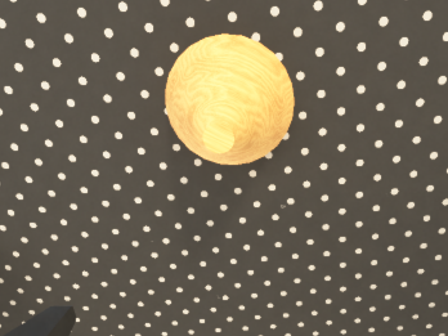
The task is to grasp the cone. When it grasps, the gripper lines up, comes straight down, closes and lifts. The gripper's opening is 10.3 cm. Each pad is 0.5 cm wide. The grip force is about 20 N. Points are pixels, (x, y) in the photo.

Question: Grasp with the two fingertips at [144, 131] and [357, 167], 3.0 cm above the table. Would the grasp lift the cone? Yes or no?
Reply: No
